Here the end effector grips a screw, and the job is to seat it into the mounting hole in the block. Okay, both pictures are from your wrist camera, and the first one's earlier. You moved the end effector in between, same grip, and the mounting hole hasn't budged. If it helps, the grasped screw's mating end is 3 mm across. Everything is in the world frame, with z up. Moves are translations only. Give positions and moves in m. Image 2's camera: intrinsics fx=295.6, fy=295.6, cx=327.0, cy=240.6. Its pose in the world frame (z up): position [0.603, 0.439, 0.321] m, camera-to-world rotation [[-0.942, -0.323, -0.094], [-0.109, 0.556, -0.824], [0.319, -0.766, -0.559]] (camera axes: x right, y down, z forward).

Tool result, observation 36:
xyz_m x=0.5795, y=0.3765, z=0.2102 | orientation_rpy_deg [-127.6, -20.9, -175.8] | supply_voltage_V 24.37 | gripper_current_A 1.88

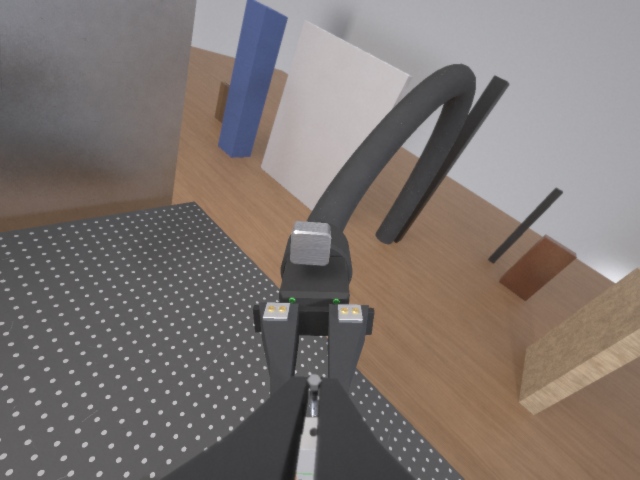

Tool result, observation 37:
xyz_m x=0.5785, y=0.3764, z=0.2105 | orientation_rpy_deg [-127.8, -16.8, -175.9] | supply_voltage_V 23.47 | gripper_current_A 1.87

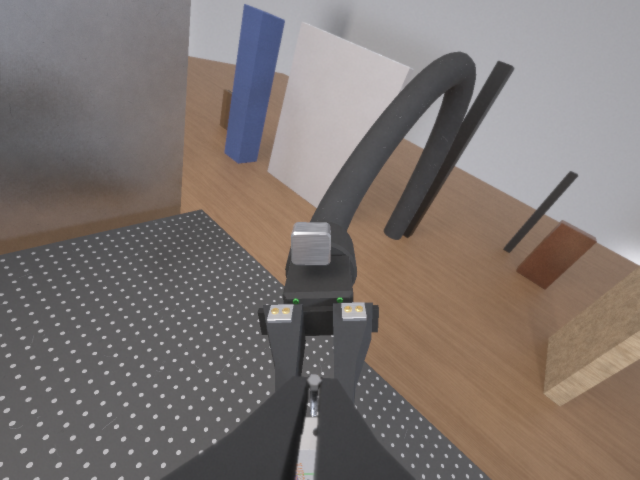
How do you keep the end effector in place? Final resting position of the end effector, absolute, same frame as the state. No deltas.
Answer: x=0.5785, y=0.3764, z=0.2105

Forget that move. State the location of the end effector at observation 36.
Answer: x=0.5795, y=0.3765, z=0.2102

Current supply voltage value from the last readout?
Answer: 23.47 V
